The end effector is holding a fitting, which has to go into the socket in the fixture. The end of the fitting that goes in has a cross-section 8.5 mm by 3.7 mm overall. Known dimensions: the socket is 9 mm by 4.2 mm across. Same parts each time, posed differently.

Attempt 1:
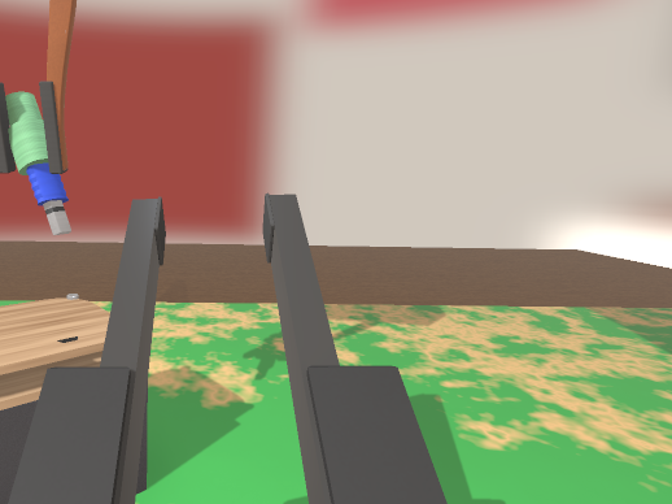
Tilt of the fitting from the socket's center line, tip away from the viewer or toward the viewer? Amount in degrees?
Toward, 21 deg
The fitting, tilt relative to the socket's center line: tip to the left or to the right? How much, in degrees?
Right, 17 deg
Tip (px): (63, 233)
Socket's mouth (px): (68, 339)

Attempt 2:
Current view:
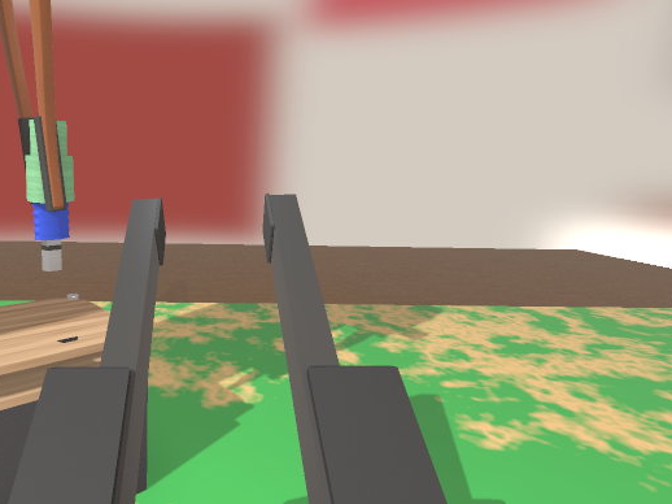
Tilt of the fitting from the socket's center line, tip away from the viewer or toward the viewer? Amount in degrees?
Away, 3 deg
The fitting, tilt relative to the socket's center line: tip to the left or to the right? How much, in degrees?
Right, 1 deg
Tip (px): (53, 269)
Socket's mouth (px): (68, 339)

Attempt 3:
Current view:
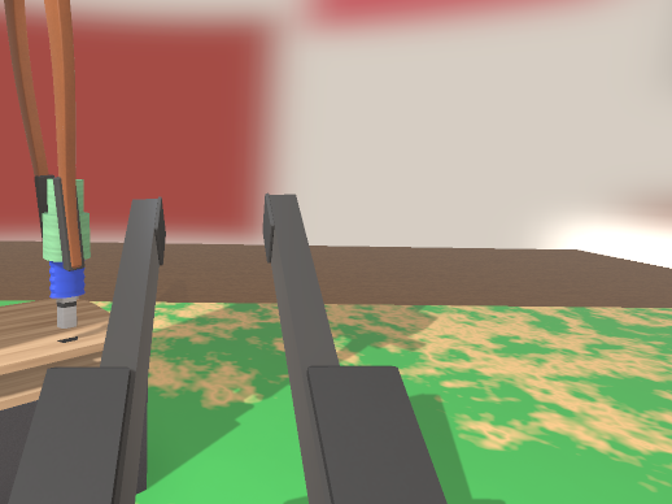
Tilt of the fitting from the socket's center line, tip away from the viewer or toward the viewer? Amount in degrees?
0 deg
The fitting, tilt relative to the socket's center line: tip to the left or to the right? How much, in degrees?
0 deg
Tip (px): (68, 326)
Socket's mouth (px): (68, 339)

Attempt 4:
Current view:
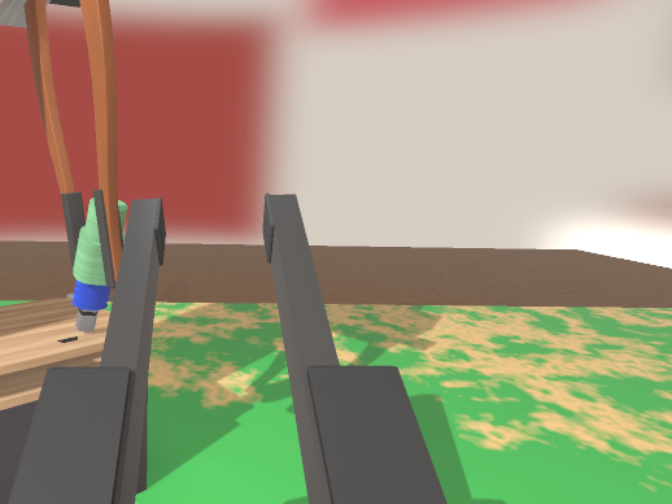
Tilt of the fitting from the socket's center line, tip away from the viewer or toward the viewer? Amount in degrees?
Away, 22 deg
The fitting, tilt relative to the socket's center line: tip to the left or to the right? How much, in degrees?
Left, 8 deg
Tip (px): (85, 328)
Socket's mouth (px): (68, 339)

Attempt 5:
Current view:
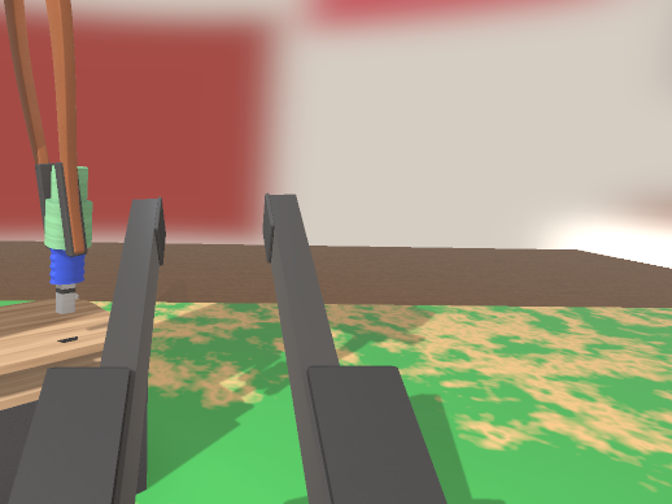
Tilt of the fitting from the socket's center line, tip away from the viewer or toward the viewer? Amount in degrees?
Away, 5 deg
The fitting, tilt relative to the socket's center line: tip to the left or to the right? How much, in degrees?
Left, 2 deg
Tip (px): (66, 311)
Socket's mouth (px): (68, 339)

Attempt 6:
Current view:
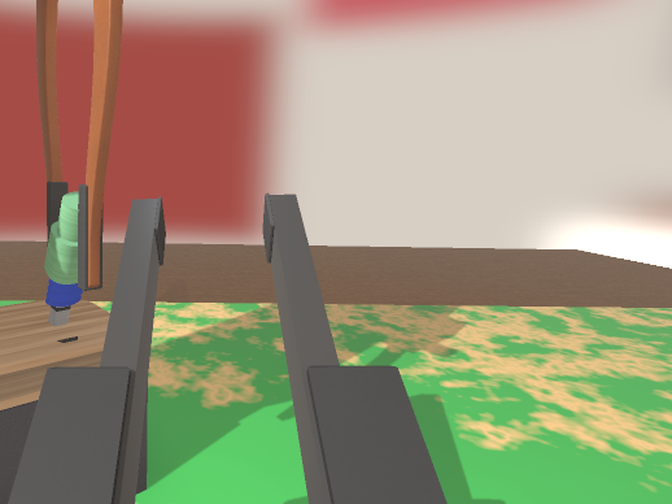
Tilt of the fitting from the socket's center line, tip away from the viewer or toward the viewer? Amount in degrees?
Away, 28 deg
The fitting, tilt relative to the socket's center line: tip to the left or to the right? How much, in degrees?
Left, 9 deg
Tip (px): (59, 322)
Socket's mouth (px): (68, 339)

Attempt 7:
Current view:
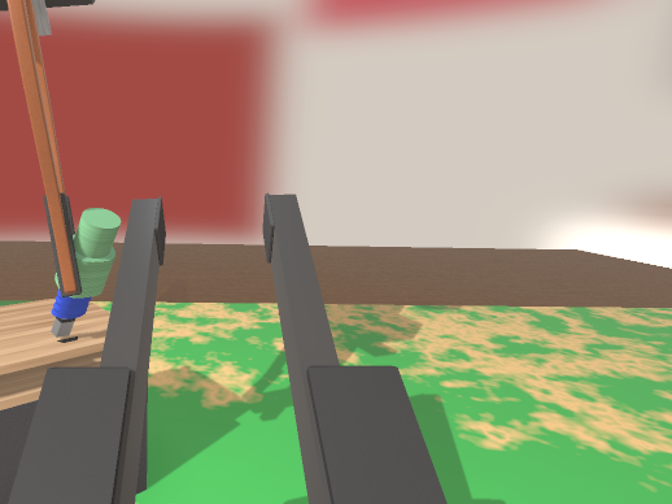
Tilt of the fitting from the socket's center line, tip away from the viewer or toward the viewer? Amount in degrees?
Away, 29 deg
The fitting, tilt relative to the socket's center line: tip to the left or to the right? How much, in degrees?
Left, 14 deg
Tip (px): (61, 333)
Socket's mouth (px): (68, 339)

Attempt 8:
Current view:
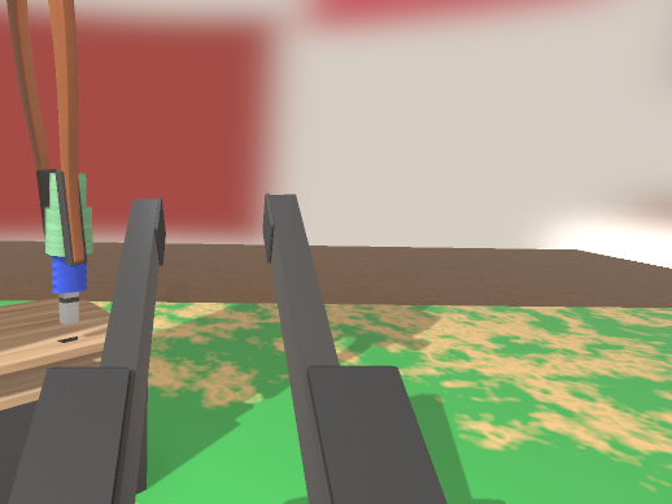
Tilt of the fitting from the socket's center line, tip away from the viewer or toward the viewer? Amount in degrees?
0 deg
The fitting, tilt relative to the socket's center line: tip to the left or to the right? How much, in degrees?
0 deg
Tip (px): (70, 322)
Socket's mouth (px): (68, 339)
